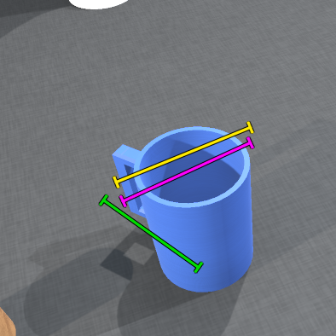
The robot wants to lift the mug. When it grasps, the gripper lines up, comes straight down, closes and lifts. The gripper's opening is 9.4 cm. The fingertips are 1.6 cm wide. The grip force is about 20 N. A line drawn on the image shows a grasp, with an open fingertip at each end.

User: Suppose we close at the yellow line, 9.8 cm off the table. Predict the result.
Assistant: The fingers miss it, and close on air.
